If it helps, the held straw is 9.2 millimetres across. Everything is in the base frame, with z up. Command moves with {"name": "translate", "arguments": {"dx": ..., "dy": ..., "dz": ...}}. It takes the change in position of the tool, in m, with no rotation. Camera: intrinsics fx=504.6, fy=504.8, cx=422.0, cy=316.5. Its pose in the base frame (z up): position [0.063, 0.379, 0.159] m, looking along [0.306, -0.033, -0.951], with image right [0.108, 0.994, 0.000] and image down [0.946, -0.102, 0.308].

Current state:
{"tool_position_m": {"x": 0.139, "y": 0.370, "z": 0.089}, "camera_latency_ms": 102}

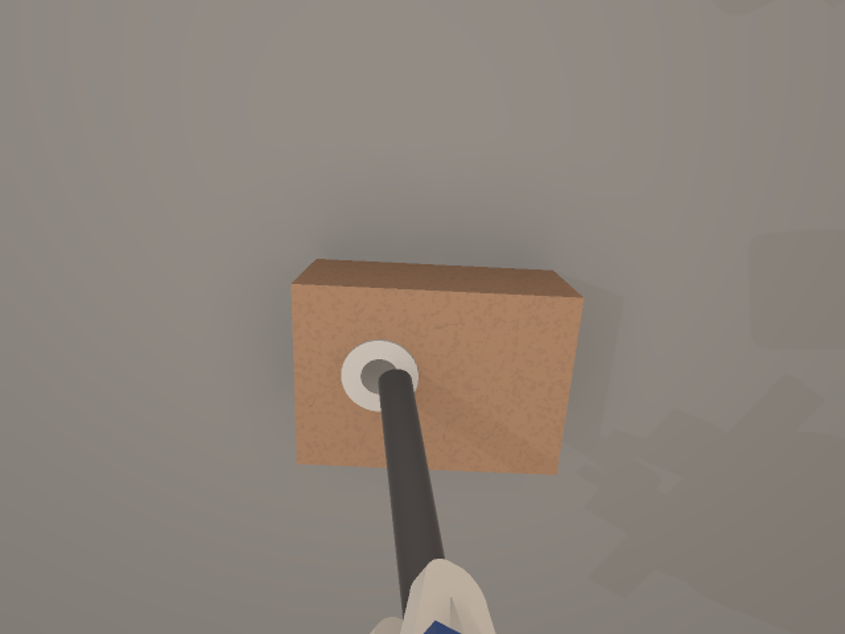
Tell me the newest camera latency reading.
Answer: 102 ms
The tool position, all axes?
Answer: {"x": 0.139, "y": 0.370, "z": 0.089}
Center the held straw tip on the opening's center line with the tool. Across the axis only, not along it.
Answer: {"name": "translate", "arguments": {"dx": -0.001, "dy": -0.004, "dz": 0.000}}
